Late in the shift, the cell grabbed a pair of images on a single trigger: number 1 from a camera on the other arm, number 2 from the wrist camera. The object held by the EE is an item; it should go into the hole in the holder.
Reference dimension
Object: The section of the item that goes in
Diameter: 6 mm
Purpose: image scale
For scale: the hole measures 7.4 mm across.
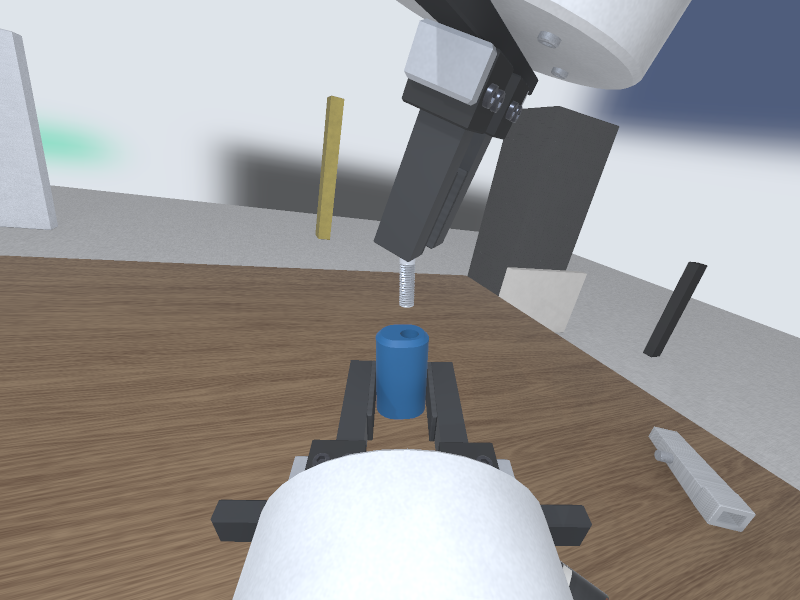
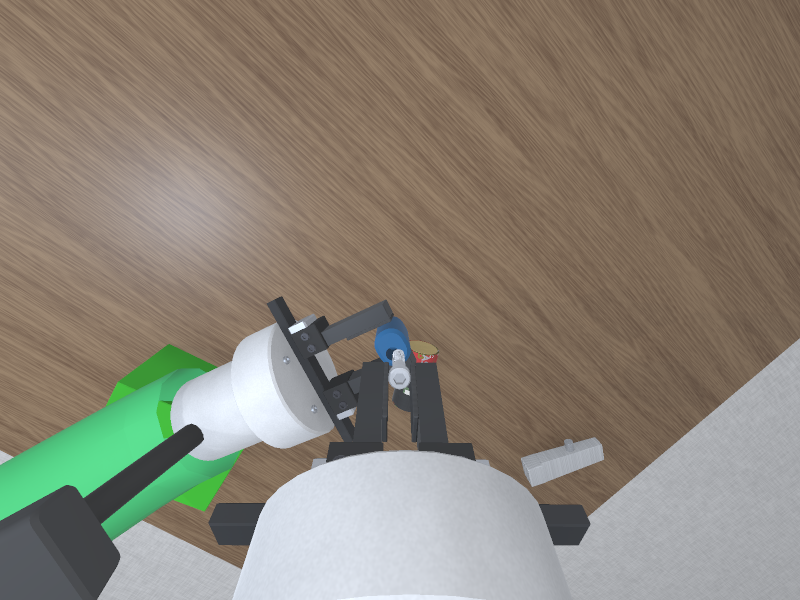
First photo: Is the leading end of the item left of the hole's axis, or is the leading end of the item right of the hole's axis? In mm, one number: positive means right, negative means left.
-1.5
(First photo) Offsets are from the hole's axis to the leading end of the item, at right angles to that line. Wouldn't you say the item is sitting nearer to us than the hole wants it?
No
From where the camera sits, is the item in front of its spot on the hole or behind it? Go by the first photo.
behind
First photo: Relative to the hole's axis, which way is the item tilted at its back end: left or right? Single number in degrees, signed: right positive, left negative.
-1
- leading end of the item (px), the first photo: [406, 304]
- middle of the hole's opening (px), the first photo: [409, 333]
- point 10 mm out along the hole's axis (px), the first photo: [410, 310]
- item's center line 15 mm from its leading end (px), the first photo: [407, 268]
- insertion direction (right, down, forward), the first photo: [-0.02, 0.92, 0.38]
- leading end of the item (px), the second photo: [398, 354]
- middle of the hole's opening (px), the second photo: [392, 353]
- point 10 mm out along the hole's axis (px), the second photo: [392, 359]
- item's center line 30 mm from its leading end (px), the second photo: [399, 375]
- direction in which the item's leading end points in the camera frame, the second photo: [-0.02, -0.14, 0.99]
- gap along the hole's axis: 10.7 mm
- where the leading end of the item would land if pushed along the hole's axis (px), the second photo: [398, 348]
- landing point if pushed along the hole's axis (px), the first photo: [406, 329]
